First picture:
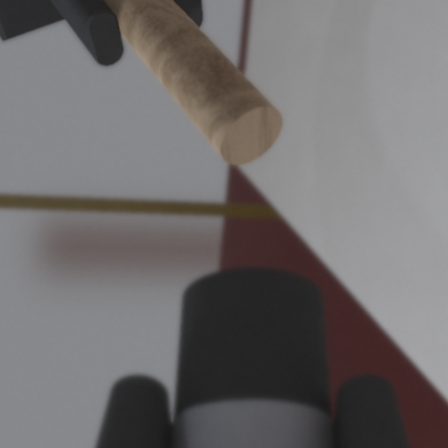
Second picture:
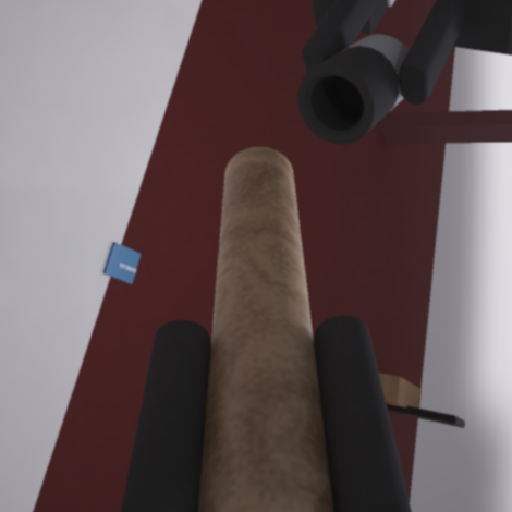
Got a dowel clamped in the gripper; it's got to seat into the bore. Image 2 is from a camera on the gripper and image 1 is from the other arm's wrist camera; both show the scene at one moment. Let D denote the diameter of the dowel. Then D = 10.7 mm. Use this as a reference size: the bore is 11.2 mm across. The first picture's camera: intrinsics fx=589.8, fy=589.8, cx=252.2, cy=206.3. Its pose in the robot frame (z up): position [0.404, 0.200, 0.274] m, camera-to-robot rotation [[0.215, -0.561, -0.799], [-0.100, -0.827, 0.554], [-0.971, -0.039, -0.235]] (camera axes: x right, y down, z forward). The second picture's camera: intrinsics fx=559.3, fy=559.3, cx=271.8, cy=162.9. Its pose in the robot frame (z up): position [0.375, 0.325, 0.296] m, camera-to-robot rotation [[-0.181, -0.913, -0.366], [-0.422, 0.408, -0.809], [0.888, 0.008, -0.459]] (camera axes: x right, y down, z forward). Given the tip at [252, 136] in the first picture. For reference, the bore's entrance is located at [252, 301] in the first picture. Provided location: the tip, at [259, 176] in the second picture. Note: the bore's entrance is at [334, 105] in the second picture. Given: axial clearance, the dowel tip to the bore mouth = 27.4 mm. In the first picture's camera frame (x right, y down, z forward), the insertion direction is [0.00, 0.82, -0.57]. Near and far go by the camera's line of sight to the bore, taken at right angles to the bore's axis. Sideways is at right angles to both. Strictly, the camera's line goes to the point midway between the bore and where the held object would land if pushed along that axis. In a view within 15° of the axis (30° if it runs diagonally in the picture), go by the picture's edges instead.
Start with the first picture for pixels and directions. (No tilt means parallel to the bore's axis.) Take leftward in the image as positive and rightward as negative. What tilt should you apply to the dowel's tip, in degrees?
32°
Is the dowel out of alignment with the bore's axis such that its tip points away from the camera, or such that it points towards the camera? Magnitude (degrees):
2° towards
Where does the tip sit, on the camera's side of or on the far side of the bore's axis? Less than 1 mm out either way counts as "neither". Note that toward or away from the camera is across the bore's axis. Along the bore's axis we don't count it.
Far side
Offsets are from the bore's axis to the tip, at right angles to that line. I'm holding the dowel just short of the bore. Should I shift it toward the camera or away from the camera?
I should shift it toward the camera.
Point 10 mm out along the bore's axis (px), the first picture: [252, 228]
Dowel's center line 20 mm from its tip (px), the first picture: [186, 62]
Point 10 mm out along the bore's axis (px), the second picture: [310, 123]
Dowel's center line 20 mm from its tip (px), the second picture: [260, 260]
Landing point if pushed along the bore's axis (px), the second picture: [334, 116]
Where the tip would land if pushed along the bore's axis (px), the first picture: [252, 310]
